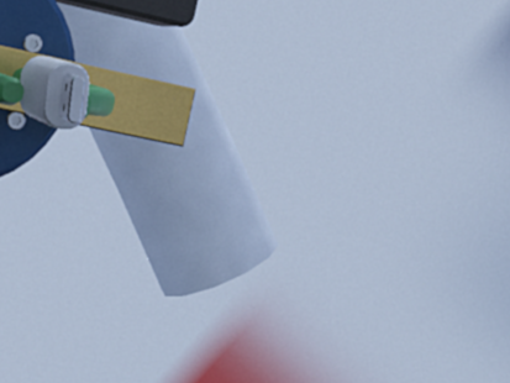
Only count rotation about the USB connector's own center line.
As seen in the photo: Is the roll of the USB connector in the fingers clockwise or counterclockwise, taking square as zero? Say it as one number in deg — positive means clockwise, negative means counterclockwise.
-6

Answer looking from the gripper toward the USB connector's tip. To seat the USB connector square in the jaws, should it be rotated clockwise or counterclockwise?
counterclockwise

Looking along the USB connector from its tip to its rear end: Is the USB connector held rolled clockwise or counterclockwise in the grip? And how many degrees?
counterclockwise, 6°
